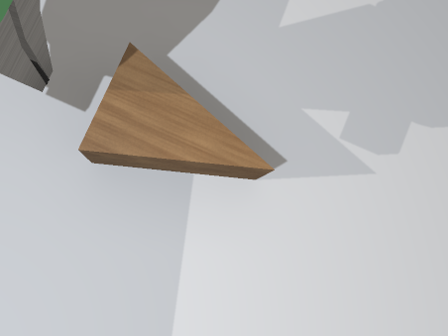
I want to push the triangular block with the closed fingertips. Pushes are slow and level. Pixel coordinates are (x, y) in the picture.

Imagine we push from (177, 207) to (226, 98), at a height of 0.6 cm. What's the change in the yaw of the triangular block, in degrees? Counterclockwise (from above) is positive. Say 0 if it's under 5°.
56
